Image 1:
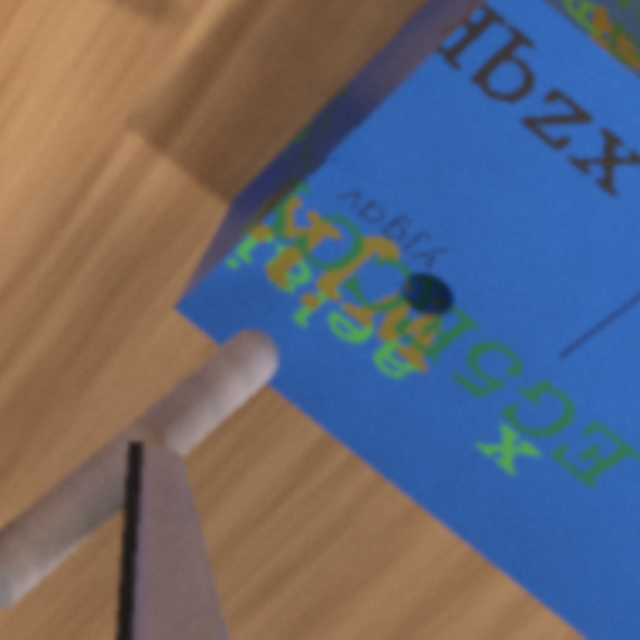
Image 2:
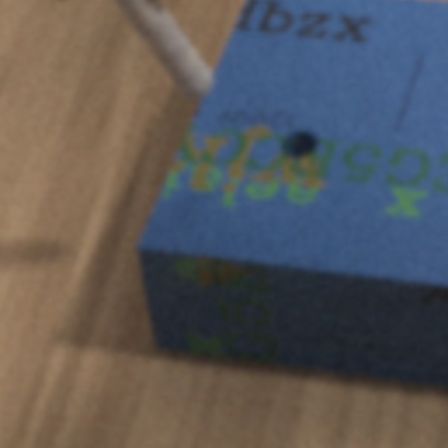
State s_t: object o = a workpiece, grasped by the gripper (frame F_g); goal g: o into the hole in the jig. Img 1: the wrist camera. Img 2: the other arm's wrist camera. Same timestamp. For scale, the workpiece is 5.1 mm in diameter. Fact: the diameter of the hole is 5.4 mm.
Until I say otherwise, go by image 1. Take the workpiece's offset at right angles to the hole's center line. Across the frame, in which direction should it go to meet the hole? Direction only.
right

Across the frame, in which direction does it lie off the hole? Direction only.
left

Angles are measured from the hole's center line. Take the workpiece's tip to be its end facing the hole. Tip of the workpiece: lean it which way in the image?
Left
